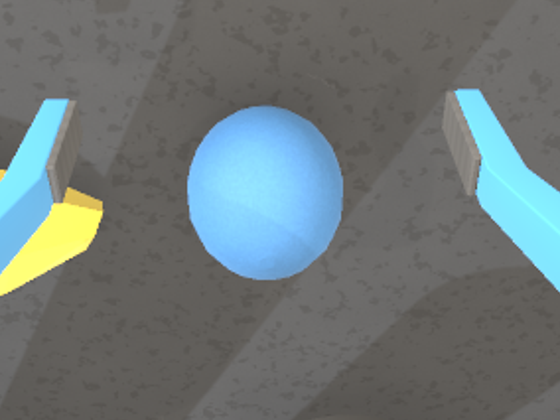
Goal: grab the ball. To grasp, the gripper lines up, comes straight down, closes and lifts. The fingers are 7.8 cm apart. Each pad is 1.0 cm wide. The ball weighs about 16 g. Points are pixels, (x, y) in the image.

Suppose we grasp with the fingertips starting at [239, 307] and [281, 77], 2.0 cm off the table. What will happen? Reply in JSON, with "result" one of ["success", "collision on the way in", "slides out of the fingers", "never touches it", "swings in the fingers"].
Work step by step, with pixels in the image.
Way in: clear.
The fingers overlap it by 1.7 cm from their tips.
Width at the pads: 3.6 cm
Once gripped, the pads press on it about 10° from head-on.
Weight: about 16 g
Center of mass: [265, 188], 0.1 cm horizontally from the middle of where it's gripped
The pads can hold that.
Answer: {"result": "success"}
